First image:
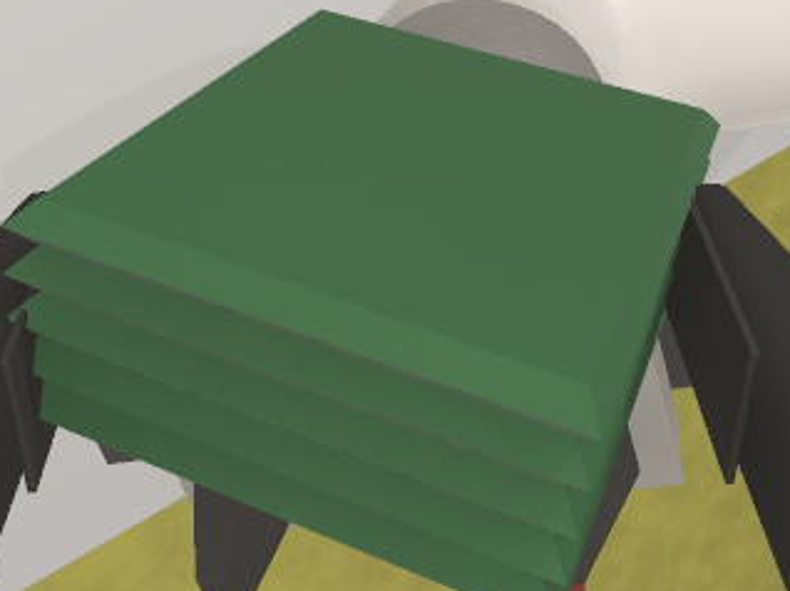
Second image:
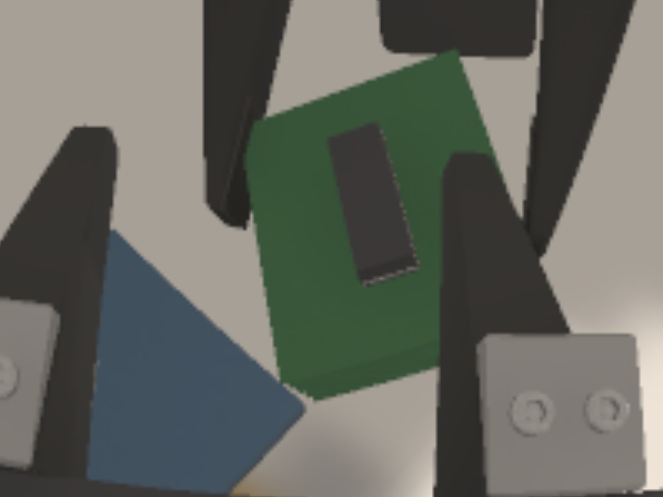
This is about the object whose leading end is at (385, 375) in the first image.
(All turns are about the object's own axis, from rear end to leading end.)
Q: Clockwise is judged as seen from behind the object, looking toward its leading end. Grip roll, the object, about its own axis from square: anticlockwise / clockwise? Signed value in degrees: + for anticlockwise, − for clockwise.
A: -23
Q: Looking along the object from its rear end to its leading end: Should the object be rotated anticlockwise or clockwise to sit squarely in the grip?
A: Anticlockwise
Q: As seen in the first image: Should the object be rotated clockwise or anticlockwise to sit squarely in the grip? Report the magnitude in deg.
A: Anticlockwise, 23 degrees
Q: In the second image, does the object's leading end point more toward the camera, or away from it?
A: Toward
